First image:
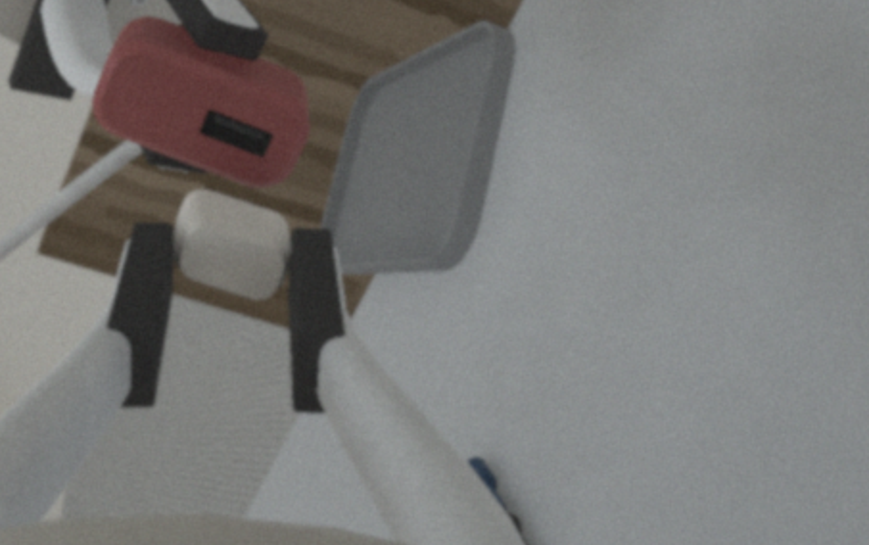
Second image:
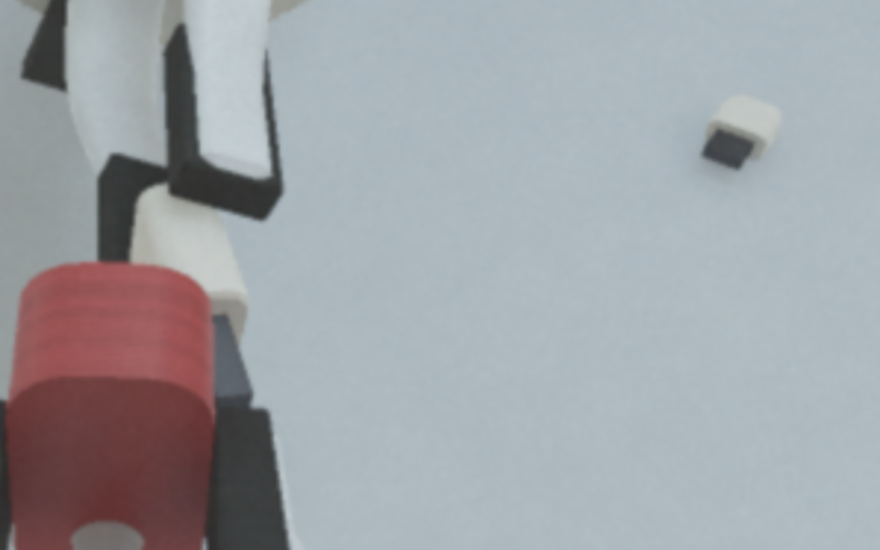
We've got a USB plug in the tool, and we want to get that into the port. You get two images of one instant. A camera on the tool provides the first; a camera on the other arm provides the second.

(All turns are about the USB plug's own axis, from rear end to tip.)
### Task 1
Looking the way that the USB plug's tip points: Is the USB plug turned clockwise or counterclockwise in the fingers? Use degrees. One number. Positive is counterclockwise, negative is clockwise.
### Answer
-17
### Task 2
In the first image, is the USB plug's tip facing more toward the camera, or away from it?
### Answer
away
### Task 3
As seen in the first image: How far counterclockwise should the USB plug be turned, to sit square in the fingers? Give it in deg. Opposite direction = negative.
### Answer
17
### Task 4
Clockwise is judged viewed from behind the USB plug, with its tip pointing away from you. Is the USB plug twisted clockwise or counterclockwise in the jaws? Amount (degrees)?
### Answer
clockwise, 17°
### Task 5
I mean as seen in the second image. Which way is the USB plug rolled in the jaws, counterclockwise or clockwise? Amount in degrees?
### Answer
counterclockwise, 17°
